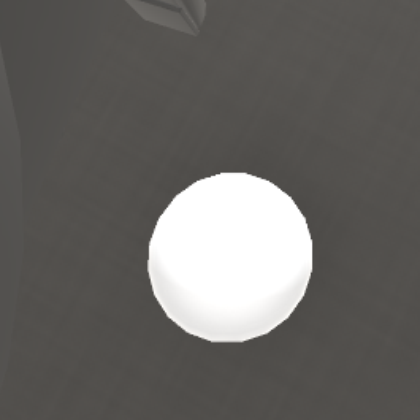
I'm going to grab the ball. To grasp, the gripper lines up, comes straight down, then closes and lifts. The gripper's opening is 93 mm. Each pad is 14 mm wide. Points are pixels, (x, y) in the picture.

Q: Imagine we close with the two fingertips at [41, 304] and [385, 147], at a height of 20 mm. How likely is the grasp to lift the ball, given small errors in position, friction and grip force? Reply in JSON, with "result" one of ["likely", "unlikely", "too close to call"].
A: {"result": "likely"}
